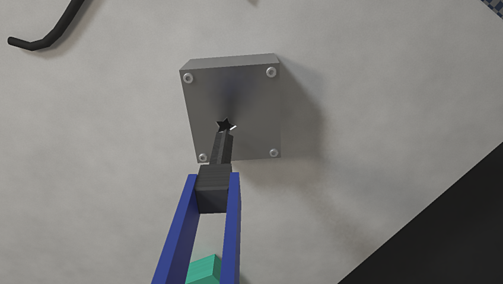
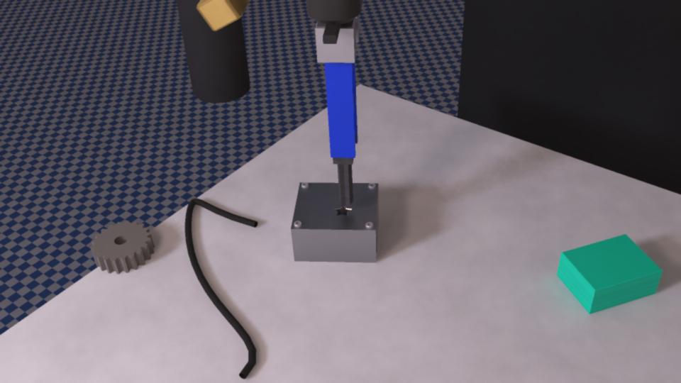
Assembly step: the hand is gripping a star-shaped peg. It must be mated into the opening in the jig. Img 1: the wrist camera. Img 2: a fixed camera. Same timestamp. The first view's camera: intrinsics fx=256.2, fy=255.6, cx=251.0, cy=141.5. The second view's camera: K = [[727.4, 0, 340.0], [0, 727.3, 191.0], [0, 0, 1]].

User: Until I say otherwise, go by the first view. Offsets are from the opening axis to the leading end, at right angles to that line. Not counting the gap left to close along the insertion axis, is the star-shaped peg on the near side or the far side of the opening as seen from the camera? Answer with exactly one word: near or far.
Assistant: far
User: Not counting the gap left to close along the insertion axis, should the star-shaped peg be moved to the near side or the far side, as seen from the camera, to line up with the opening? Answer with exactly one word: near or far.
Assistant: near
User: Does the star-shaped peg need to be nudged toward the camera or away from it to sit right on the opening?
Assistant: Toward it
